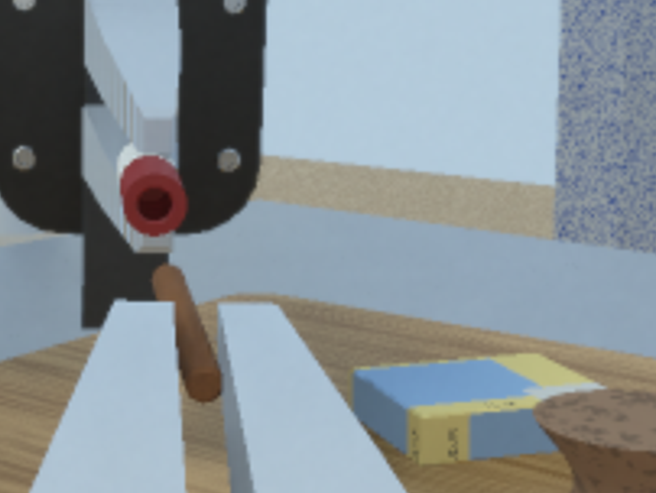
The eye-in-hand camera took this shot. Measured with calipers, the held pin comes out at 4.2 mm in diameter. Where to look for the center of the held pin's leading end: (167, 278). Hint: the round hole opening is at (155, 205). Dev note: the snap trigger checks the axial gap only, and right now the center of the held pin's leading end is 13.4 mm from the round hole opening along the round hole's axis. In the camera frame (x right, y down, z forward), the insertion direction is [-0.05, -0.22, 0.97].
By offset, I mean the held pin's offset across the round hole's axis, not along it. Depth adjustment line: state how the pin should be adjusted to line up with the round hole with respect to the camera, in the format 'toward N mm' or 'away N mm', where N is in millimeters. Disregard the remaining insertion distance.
toward 6 mm

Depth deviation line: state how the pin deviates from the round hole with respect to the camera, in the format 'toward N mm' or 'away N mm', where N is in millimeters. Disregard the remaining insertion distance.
away 6 mm

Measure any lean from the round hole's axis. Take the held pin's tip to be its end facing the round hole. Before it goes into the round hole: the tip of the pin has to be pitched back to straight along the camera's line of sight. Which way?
Away from the lens

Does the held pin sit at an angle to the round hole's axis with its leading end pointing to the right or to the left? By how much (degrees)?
Left, 2°
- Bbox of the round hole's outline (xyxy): [138, 188, 172, 221]
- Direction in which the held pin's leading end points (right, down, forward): [-0.09, -0.26, 0.96]
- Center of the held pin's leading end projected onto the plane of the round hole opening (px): (160, 250)
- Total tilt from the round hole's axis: 3°
